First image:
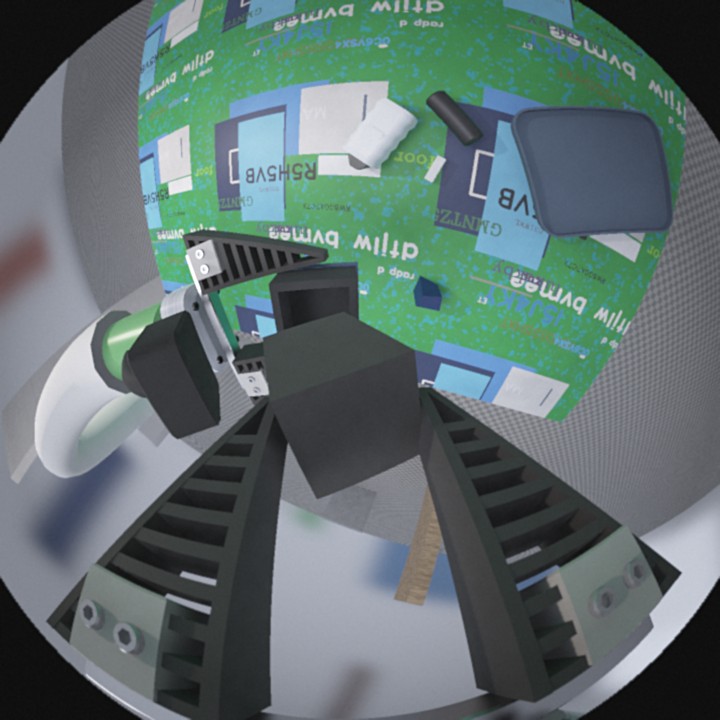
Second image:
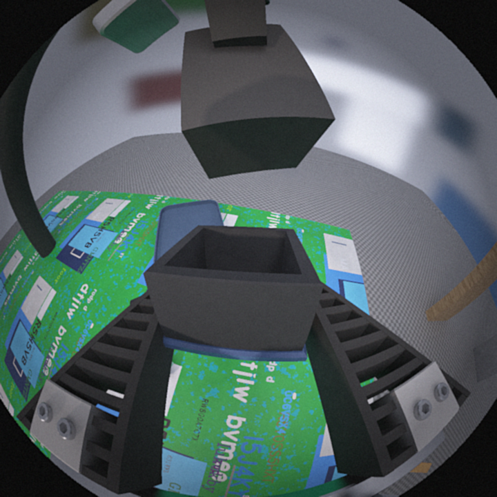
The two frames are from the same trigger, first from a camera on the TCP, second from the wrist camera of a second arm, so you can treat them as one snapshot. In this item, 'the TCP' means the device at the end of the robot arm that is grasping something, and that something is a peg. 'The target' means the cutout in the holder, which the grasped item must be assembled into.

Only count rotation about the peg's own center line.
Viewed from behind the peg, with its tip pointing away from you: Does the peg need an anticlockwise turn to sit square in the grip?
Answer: no

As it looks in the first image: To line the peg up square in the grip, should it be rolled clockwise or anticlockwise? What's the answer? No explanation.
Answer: clockwise

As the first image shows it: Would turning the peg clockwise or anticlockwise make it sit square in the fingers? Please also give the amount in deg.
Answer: clockwise, 9.7°

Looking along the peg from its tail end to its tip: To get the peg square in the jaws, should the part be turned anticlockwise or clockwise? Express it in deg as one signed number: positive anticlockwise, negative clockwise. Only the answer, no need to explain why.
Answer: -9.7
